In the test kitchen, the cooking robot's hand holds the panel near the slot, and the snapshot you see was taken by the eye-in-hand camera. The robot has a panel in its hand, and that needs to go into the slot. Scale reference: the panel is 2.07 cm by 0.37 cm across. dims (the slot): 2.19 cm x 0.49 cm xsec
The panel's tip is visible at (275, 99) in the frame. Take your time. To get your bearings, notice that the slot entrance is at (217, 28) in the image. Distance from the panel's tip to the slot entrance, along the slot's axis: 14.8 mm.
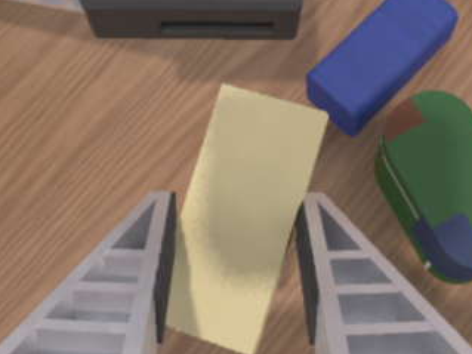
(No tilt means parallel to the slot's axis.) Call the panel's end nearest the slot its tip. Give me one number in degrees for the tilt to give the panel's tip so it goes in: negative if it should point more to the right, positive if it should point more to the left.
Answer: +17°
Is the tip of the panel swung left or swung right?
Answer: It's swung right.
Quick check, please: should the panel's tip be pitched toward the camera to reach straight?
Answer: No
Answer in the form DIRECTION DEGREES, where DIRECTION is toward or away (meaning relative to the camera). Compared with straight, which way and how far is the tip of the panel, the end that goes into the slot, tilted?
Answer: toward 12
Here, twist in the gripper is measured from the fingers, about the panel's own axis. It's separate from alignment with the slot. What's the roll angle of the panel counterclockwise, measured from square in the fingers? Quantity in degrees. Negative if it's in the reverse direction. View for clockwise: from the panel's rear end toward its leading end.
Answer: +14
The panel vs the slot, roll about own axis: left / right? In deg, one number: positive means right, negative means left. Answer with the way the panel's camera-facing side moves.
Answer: -12
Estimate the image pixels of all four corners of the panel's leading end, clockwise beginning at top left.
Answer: (222, 83), (327, 111), (329, 114), (226, 86)
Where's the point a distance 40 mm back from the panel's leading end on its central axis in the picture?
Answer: (212, 303)
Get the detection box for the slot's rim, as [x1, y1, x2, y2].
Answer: [160, 22, 273, 33]
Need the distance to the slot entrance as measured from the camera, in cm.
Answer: 14.8 cm
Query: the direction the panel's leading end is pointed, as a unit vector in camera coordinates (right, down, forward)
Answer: [0.29, -0.94, 0.18]
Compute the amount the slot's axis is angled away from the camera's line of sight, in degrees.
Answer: 66°
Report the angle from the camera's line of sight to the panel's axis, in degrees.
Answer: 83°
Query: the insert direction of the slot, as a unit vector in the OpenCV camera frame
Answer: [0.00, -0.92, 0.39]
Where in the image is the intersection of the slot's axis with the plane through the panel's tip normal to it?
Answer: (215, 99)
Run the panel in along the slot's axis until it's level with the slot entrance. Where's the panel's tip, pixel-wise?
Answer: (274, 26)
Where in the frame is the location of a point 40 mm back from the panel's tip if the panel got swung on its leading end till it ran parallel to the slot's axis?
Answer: (277, 315)
